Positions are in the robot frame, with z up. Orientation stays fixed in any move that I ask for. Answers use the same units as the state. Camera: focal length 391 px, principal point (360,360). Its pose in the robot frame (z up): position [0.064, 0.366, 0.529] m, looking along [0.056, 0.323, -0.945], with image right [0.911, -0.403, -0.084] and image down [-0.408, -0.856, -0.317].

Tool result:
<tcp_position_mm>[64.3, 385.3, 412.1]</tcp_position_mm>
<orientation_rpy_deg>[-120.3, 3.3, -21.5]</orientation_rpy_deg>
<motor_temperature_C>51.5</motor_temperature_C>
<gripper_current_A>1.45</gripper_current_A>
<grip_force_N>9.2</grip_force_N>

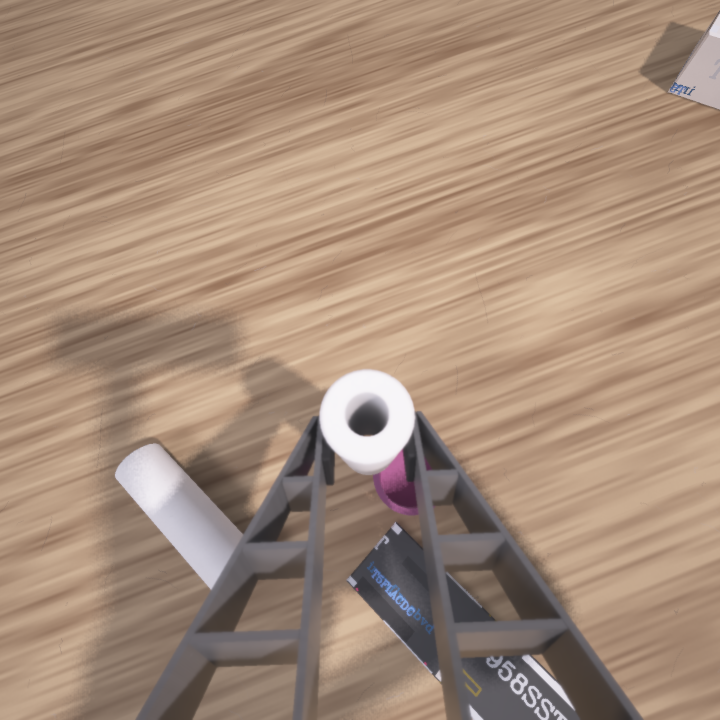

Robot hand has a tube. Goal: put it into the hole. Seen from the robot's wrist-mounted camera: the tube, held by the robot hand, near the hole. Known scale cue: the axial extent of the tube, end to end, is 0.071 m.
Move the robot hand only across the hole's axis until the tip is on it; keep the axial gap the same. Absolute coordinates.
[74.3, 369.6, 412.1]
